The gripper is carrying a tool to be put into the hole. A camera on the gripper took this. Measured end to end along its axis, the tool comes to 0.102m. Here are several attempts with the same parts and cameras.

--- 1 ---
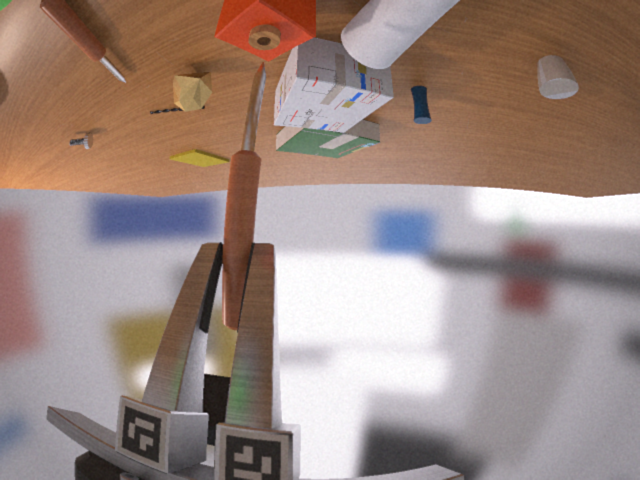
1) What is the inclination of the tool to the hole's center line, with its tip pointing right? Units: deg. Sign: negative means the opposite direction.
+5

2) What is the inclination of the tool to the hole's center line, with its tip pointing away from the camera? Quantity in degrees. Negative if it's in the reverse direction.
-1

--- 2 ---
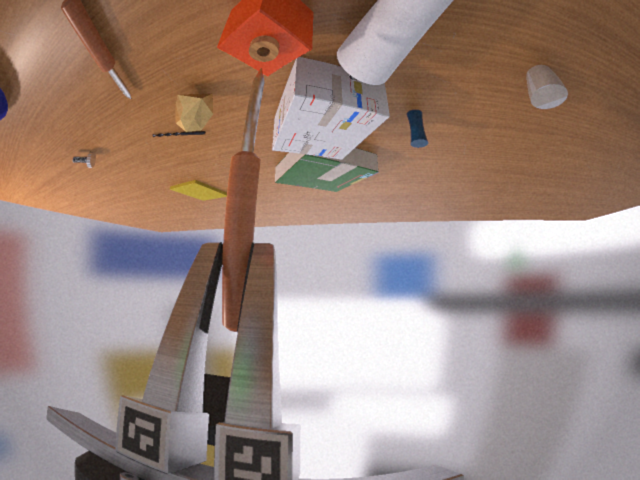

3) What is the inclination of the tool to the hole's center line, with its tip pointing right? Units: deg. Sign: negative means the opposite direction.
+2

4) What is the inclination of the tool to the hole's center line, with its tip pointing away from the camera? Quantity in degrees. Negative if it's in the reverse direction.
-8

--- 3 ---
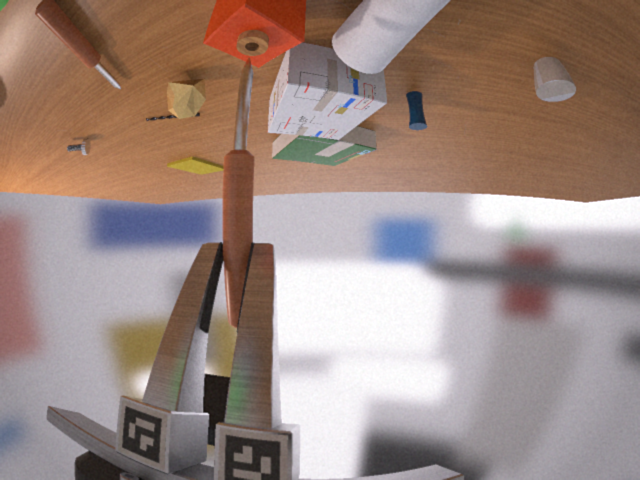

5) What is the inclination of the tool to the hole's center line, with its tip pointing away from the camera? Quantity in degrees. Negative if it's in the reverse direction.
-5

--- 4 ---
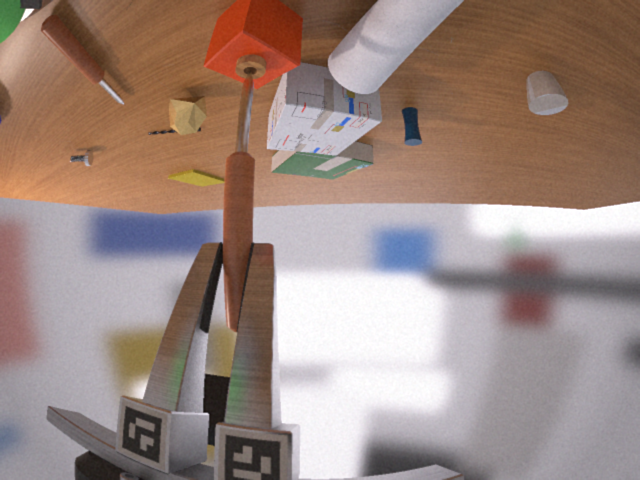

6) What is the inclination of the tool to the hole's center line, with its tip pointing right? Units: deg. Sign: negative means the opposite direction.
0

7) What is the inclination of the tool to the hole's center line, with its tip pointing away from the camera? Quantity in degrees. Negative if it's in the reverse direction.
0

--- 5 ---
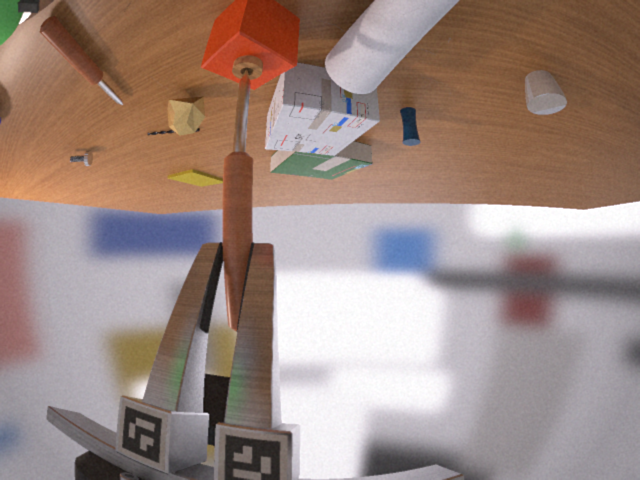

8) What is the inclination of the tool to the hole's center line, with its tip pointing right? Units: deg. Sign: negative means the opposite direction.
-1

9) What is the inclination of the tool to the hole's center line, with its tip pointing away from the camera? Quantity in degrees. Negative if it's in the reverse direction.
-1
